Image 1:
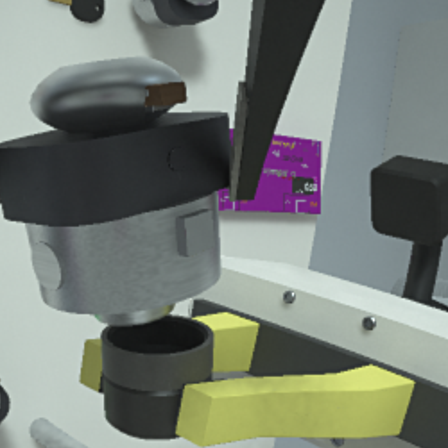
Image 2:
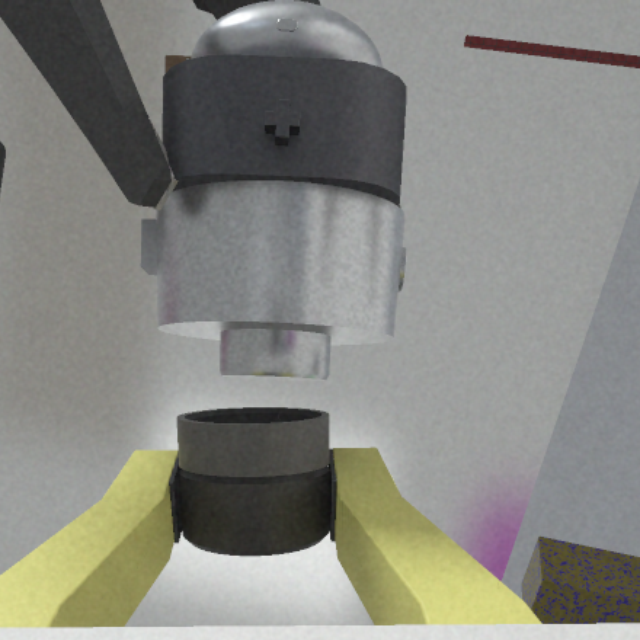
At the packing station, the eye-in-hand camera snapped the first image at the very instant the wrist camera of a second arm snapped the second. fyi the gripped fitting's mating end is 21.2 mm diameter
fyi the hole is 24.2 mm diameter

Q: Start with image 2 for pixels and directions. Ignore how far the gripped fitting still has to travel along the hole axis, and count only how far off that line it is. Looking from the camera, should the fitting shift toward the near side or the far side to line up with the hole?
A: Near side

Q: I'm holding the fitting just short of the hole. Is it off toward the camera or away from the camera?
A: It's off away from the camera.

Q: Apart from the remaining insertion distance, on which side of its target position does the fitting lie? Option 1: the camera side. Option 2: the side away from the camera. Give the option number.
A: 2

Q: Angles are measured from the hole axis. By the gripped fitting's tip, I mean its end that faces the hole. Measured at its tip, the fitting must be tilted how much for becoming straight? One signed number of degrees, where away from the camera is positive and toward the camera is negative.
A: +6°

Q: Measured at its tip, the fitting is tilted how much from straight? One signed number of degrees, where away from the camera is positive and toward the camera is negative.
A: -6°

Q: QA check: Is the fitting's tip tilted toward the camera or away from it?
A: The tip is tilted 6° toward the camera.

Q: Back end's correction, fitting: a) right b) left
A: b

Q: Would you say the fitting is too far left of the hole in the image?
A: No

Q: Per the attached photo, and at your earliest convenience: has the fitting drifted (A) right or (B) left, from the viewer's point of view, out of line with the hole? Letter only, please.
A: A
